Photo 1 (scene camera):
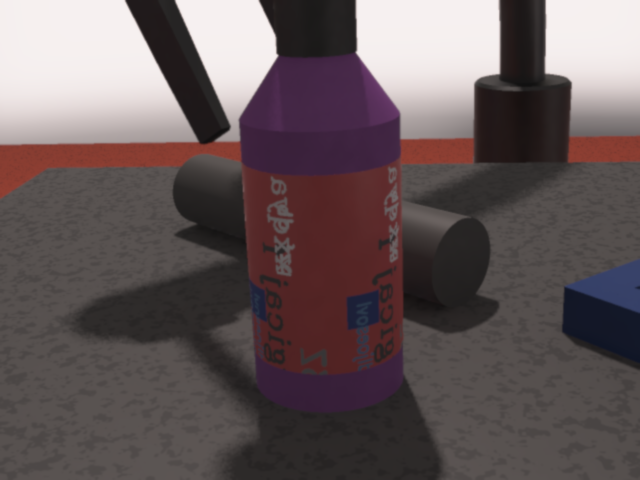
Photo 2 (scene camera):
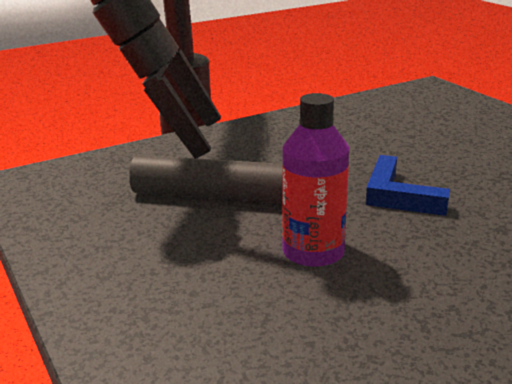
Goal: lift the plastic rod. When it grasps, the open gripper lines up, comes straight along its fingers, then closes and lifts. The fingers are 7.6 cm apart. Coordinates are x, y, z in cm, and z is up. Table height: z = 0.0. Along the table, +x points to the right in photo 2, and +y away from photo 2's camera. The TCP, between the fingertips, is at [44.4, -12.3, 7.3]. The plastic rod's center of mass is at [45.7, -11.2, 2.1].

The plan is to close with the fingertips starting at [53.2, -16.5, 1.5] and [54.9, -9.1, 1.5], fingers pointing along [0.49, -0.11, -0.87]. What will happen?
It's held firmly, and lifts cleanly.
